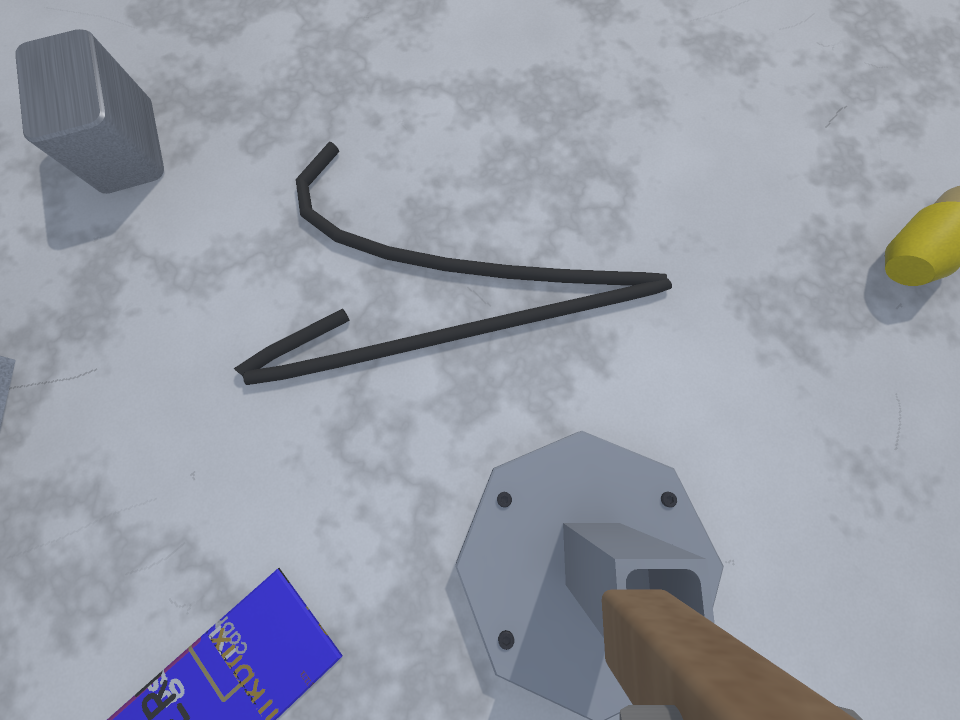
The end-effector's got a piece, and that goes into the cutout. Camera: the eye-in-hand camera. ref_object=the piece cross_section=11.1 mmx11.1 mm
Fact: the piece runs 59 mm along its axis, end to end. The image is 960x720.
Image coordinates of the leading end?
(638, 628)

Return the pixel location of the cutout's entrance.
(665, 610)

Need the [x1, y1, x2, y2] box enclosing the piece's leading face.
[600, 589, 677, 668]

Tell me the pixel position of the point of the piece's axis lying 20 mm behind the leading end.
(703, 695)

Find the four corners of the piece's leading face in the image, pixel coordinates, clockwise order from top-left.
(600, 589), (670, 589), (677, 668), (605, 668)

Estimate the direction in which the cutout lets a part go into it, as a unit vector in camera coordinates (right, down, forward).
[0.00, 0.24, 0.97]

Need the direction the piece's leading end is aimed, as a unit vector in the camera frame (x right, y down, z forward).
[0.00, 0.24, 0.97]

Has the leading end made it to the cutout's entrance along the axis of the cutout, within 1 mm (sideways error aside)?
no

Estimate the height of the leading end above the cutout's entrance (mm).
4.5 mm

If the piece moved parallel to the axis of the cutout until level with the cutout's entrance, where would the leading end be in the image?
(628, 618)

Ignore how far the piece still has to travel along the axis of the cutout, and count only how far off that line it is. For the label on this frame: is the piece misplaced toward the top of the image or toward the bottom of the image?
Bottom

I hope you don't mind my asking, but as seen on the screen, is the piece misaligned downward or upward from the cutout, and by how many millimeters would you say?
Downward, 1.2 mm

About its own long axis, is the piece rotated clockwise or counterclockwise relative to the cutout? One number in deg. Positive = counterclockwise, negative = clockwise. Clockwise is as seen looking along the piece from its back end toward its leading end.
0

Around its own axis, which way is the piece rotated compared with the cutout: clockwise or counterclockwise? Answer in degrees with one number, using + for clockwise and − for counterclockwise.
0

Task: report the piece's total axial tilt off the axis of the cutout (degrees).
0°
